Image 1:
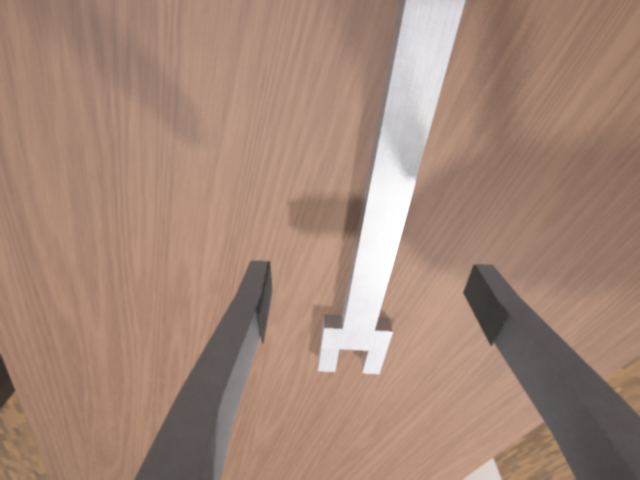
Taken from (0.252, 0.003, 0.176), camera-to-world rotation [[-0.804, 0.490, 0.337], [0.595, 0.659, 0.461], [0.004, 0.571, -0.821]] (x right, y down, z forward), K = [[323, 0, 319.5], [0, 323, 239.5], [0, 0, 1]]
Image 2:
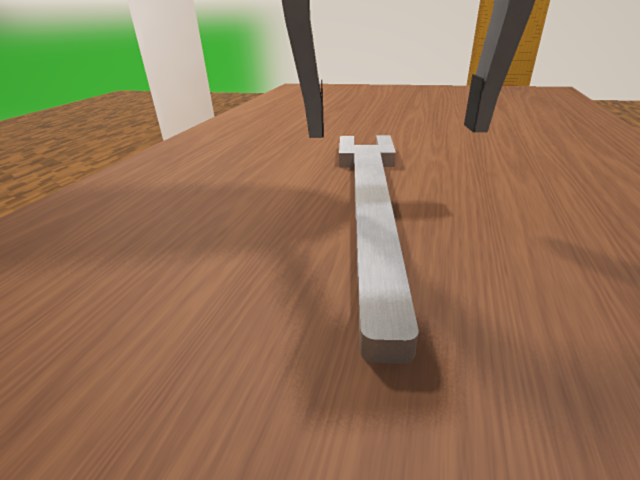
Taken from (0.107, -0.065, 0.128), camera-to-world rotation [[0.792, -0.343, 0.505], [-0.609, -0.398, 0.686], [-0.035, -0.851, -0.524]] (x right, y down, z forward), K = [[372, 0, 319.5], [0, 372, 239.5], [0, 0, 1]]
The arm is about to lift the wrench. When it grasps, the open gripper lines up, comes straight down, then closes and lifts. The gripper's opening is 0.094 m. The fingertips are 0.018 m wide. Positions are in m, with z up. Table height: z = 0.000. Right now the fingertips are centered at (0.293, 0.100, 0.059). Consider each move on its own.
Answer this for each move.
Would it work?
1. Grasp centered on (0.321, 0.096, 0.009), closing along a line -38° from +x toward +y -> No
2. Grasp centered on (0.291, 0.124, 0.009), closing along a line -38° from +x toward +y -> Yes
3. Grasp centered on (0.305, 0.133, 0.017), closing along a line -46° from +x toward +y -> No
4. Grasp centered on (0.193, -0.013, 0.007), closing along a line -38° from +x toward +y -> No
